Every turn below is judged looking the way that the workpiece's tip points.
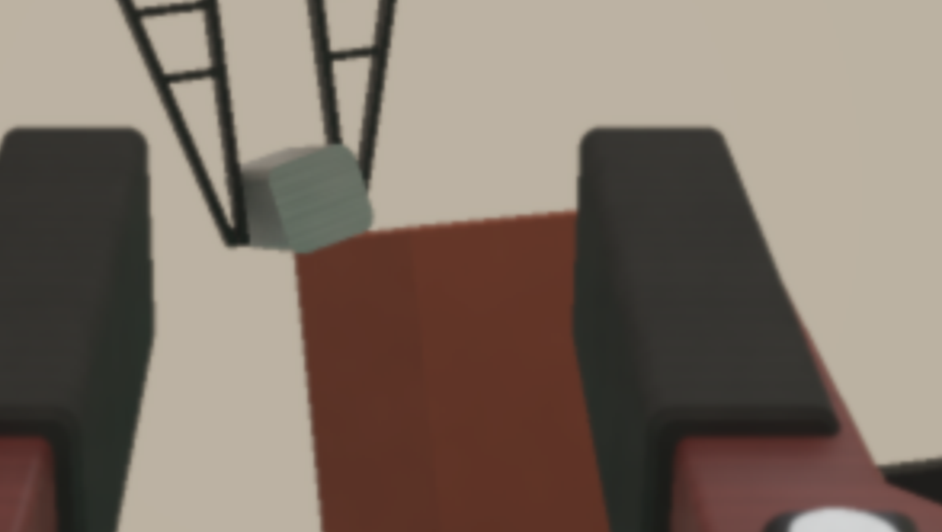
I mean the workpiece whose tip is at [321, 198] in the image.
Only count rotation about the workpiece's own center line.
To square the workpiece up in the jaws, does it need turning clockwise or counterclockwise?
Counterclockwise

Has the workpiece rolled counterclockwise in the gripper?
No
